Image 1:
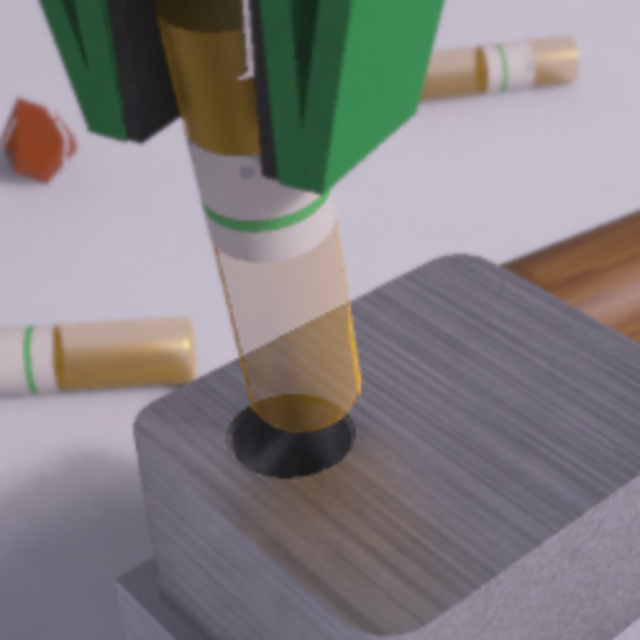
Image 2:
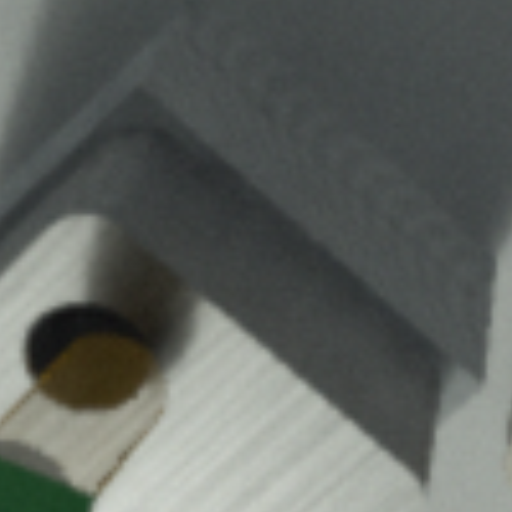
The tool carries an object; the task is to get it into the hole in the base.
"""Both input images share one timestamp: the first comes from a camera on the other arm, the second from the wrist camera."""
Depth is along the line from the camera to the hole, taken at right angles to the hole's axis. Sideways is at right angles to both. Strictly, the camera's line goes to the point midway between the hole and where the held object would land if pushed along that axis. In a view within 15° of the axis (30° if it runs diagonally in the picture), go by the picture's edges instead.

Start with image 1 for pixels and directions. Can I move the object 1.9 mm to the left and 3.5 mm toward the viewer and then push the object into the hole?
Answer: No. Tilt the object's back end 5° to the right and 7° away from the viewer, pivoting on its tip. Then make that move, and guide it straight in.
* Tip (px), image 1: (306, 394)
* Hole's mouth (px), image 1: (290, 434)
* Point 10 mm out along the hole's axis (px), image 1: (285, 357)
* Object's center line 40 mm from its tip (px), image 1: (241, 65)
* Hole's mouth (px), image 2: (86, 358)
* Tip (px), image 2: (116, 382)
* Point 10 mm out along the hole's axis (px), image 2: (58, 409)
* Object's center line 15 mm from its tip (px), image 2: (54, 453)
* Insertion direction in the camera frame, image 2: [0.00, -0.36, 0.93]
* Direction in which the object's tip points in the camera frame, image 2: [0.14, -0.29, 0.95]
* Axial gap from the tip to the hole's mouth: 2.4 mm
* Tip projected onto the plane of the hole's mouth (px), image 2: (122, 369)
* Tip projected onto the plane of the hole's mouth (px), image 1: (307, 412)
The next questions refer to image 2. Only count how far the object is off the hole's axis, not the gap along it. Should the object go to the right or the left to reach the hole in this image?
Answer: The left
